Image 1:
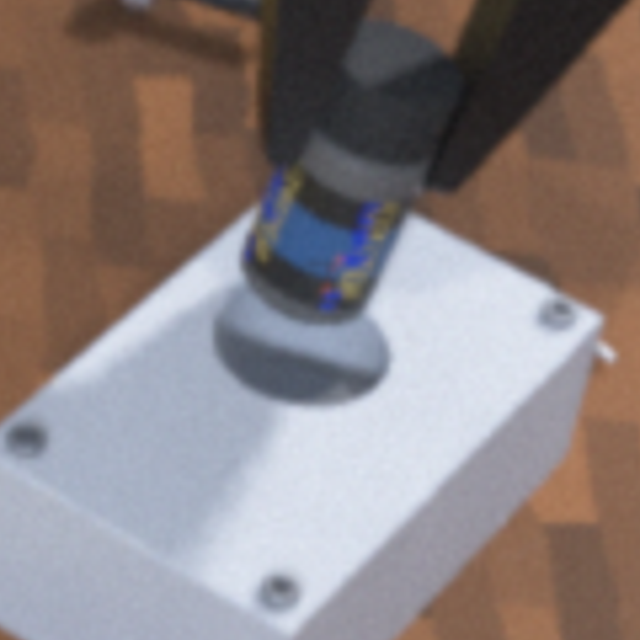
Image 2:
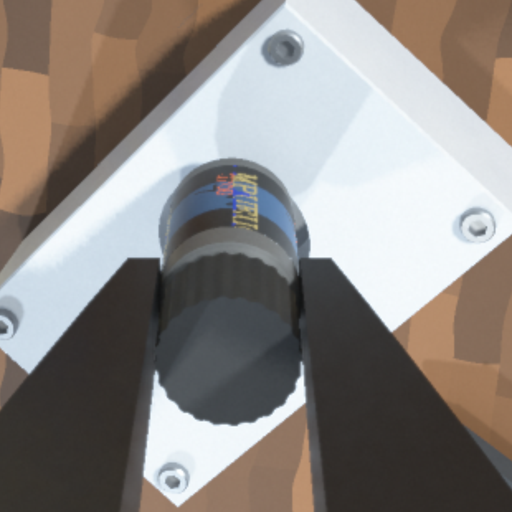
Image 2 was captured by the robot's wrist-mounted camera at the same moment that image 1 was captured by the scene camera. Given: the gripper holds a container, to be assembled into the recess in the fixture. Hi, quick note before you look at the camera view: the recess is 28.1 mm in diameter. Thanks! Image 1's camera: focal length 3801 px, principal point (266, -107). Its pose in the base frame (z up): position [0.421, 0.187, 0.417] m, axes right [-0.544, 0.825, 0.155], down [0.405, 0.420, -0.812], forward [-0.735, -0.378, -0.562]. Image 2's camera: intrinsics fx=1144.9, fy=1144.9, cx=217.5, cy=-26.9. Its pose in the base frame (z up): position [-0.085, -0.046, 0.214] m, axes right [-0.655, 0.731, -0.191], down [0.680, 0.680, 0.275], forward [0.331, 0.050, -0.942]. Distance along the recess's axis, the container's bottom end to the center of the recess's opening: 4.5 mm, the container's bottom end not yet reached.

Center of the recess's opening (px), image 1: (301, 345)
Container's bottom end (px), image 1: (300, 287)
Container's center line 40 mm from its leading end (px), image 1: (386, 88)
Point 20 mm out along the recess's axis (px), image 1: (322, 246)
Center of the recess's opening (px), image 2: (233, 239)
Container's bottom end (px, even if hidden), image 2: (231, 209)
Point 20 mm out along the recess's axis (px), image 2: (211, 299)
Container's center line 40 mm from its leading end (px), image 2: (228, 340)
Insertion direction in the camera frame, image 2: [0.19, -0.27, 0.94]
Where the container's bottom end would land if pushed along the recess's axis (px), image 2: (236, 197)
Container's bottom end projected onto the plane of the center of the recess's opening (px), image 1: (296, 308)
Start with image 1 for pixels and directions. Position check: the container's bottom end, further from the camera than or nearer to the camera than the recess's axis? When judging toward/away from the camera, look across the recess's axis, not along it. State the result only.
Further
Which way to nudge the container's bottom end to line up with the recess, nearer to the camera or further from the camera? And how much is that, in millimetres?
Nearer, 8.1 mm
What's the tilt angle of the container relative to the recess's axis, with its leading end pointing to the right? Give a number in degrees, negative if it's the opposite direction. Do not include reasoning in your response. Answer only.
-9.2
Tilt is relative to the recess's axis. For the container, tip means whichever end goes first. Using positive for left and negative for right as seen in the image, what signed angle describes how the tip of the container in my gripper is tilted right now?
9.2°
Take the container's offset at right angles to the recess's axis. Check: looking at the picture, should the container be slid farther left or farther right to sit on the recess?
Farther right
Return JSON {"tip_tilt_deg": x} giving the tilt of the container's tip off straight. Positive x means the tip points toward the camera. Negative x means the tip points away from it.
{"tip_tilt_deg": 3.5}
